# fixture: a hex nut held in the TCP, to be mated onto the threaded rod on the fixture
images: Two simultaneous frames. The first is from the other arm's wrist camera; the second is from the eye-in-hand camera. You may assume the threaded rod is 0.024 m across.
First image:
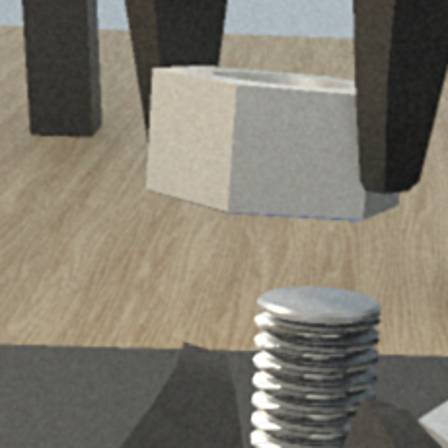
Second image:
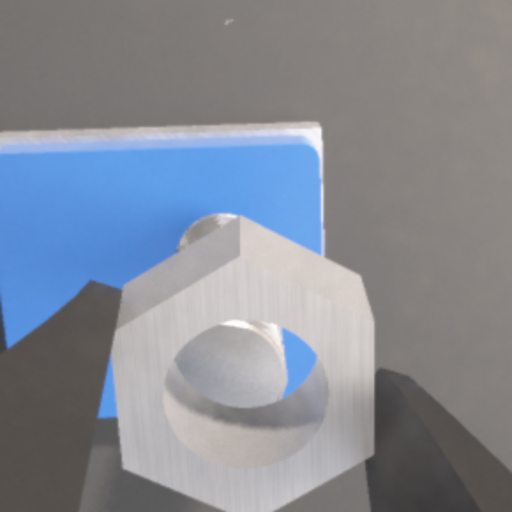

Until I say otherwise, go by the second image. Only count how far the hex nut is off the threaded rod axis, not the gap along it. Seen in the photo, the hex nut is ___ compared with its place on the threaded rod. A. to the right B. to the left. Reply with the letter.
A
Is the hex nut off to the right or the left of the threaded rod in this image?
The right
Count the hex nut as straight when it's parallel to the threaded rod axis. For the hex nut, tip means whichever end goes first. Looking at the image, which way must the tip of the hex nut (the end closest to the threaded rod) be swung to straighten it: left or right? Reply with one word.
left
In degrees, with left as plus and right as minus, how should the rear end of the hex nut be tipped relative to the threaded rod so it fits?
-2°
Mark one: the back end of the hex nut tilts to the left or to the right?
left
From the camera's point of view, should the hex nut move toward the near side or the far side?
Toward the far side.
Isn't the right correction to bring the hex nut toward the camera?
No
